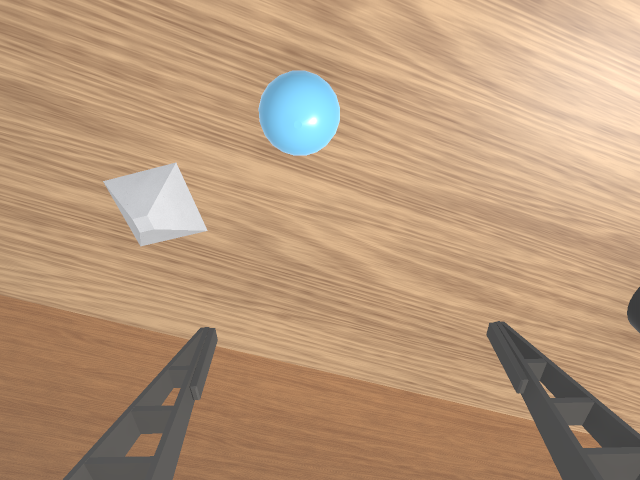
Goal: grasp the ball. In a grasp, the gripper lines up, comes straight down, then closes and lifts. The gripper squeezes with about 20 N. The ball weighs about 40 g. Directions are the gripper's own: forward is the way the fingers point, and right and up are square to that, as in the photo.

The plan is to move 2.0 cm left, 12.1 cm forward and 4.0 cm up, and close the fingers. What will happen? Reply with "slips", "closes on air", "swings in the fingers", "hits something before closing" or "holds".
closes on air

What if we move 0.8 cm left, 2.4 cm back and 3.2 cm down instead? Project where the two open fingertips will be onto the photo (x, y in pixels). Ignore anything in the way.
(193, 454) and (471, 449)

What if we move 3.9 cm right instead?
(330, 331) and (601, 325)

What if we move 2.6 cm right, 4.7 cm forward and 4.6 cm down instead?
(302, 331) and (486, 327)

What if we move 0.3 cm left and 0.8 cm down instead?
(212, 350) and (474, 344)
